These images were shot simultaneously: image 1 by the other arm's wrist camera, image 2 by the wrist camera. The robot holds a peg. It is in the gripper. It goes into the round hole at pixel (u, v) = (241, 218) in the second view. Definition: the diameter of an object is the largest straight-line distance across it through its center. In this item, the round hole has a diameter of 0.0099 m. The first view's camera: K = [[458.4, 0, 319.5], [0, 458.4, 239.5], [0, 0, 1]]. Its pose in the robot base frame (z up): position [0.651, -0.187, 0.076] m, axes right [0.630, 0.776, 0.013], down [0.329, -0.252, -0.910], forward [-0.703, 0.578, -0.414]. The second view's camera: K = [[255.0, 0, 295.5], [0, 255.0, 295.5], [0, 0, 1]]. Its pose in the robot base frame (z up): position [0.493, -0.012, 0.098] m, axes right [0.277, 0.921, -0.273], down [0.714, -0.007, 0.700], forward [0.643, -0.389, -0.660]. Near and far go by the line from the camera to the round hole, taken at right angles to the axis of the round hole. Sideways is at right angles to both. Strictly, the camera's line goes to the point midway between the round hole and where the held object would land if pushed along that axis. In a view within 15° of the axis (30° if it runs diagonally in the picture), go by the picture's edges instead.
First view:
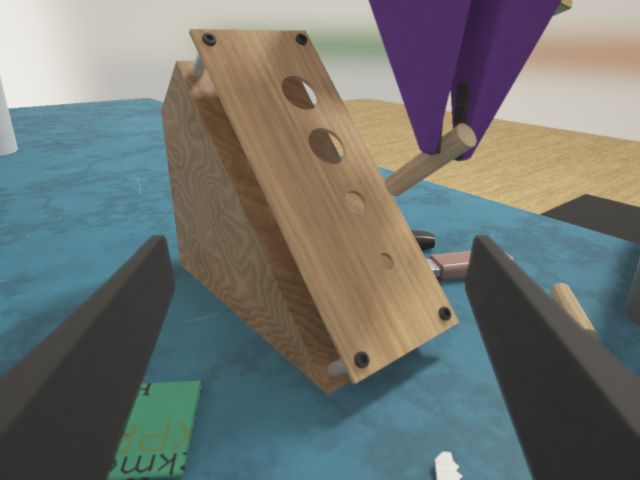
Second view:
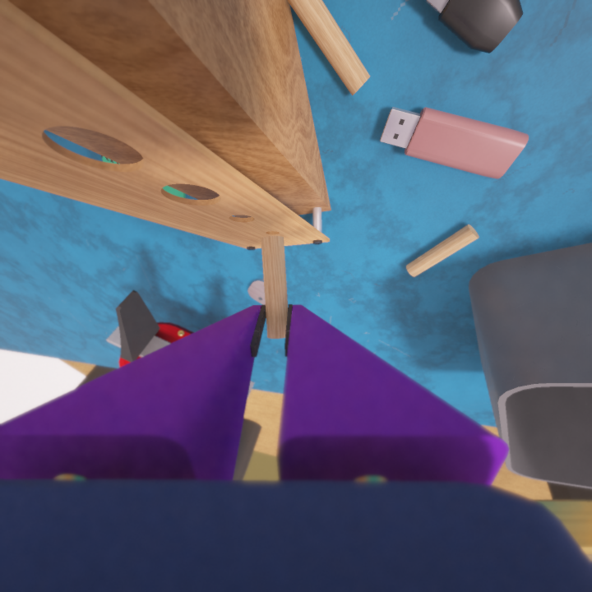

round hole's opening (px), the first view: x=356, y=201
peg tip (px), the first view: x=393, y=186
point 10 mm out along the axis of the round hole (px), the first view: x=370, y=189
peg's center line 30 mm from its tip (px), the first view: x=450, y=146
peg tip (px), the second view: x=272, y=238
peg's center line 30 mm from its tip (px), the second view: x=277, y=317
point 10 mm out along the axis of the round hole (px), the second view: x=242, y=244
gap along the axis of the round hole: 9 mm
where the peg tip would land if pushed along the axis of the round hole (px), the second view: x=272, y=214
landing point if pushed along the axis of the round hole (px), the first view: x=380, y=196
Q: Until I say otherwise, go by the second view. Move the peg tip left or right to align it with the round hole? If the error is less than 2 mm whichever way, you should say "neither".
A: left
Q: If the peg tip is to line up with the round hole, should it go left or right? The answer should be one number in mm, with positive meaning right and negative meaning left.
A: -12
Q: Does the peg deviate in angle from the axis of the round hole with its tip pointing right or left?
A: left
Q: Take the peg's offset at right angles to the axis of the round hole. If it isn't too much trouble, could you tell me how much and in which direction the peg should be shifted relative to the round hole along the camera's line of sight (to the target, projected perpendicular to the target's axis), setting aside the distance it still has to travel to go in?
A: 6 mm away from the camera
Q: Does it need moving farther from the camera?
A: Yes.
